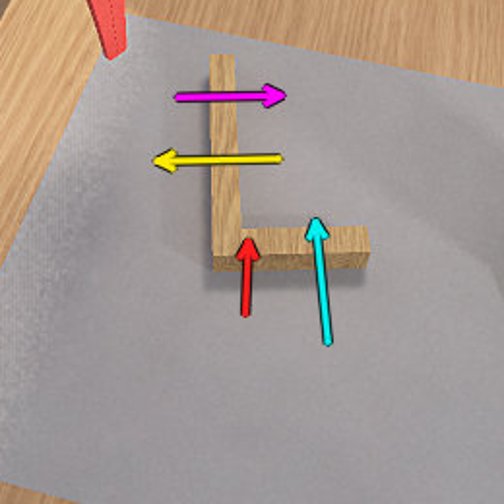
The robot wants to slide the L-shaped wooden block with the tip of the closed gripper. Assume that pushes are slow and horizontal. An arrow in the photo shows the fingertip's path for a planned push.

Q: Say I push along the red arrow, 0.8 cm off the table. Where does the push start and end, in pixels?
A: From (245, 313) to (248, 241)

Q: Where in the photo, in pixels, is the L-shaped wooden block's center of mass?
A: (249, 184)

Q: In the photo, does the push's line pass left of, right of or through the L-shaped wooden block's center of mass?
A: Through it

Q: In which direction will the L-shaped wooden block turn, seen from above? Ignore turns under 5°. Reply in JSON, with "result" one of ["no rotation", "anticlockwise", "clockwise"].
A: {"result": "no rotation"}
